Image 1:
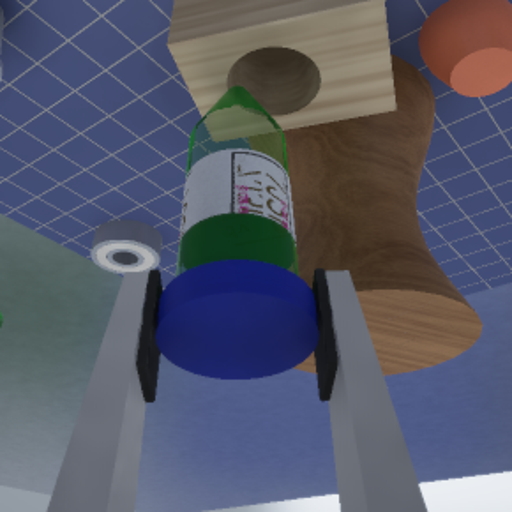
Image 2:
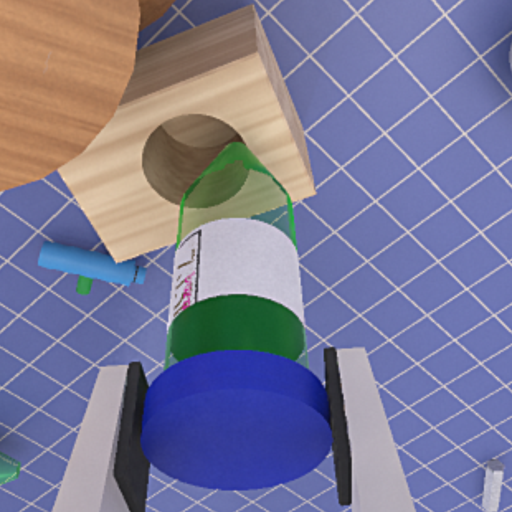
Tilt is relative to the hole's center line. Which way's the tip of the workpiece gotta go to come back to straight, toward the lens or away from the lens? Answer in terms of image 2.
Away
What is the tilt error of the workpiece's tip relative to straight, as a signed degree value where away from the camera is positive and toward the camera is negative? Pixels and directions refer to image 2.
-8°
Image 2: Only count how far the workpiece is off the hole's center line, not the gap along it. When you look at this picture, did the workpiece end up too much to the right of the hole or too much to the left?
right
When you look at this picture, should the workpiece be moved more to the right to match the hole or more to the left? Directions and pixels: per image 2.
left
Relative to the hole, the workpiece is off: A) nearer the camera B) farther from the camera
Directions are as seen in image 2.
A
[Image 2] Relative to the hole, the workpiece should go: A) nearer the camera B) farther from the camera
B
